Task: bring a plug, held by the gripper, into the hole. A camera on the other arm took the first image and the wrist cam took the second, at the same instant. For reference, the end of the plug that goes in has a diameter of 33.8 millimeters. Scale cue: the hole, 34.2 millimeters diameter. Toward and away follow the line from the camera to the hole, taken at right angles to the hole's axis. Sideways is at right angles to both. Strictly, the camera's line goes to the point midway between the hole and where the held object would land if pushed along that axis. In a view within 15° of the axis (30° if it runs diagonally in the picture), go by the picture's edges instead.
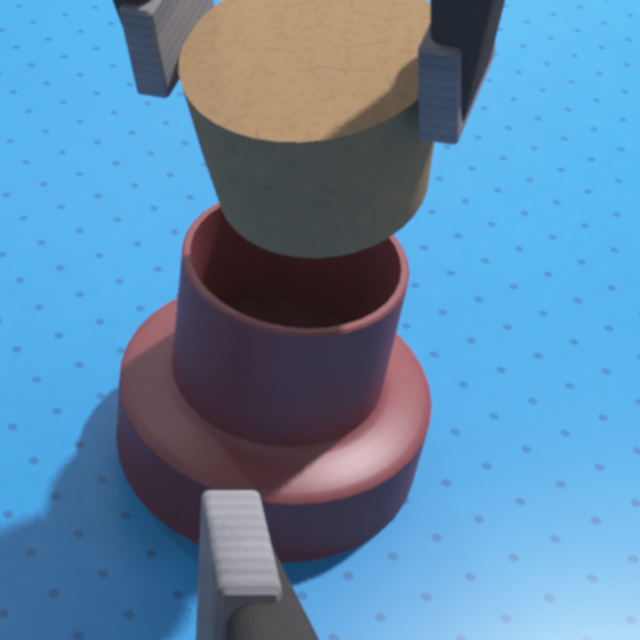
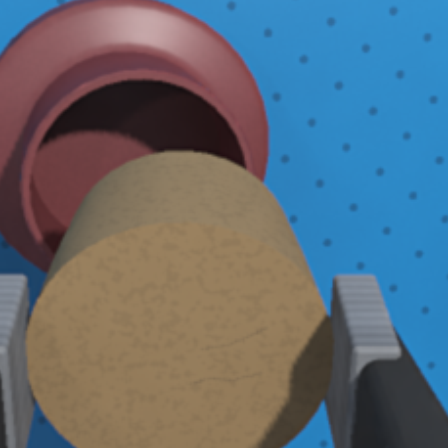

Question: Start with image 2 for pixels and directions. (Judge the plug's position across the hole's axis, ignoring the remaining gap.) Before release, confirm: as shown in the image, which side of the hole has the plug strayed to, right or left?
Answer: Right
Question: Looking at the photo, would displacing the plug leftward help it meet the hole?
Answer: Yes
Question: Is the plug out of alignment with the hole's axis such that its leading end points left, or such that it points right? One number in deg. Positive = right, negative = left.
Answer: 12
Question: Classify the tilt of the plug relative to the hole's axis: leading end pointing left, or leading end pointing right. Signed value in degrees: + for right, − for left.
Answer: 12
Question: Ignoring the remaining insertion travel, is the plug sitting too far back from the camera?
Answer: Yes.
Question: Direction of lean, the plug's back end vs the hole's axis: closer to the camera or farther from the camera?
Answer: Farther
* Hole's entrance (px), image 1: [295, 256]
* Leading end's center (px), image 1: [321, 180]
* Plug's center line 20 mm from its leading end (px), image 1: [312, 77]
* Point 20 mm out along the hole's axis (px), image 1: [311, 156]
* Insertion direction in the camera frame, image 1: [-0.02, 0.73, 0.69]
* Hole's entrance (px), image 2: [140, 187]
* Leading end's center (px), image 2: [179, 254]
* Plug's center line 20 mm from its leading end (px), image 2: [179, 336]
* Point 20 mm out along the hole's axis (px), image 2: [155, 222]
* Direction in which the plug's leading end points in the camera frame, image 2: [0.00, -0.40, 0.92]
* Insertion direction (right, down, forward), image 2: [-0.14, -0.21, 0.97]
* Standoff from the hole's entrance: 19.7 mm
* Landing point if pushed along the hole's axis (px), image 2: [161, 215]
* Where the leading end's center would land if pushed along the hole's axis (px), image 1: [304, 279]
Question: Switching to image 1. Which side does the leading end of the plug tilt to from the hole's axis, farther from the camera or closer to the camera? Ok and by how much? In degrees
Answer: Farther, 9°
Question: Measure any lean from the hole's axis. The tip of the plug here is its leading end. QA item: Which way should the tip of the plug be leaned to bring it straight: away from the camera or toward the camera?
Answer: The tip should be leaned 9° toward the camera.
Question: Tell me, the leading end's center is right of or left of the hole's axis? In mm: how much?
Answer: Right, 2.1 mm
